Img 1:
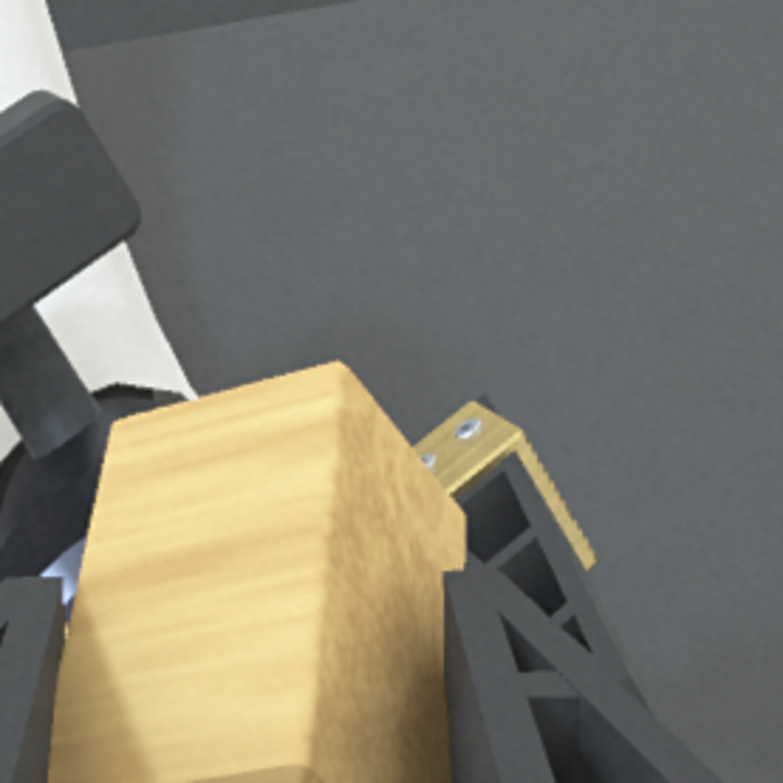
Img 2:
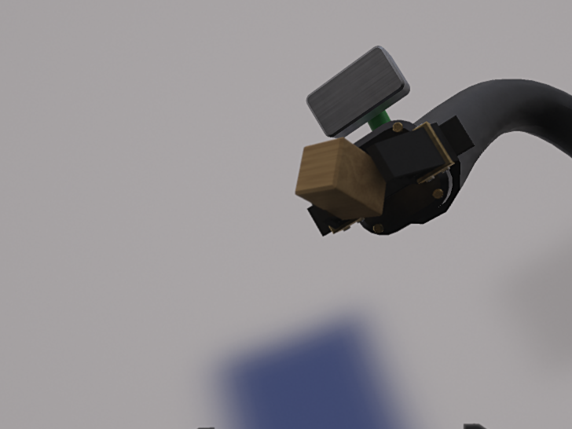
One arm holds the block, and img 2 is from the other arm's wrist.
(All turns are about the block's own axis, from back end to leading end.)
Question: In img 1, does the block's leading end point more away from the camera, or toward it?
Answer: Away

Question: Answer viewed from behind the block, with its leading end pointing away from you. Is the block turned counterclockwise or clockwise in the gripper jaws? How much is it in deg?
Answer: Counterclockwise, 30°
